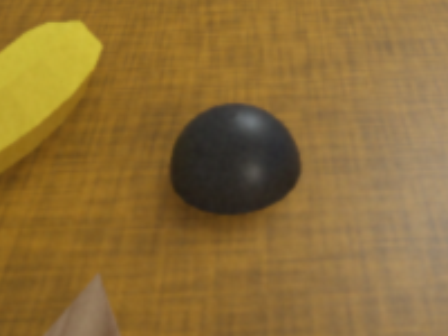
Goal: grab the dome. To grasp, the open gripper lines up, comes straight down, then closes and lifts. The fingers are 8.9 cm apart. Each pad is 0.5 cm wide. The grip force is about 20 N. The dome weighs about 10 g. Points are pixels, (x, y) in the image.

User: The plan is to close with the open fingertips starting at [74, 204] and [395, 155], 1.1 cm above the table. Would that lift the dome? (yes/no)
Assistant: no
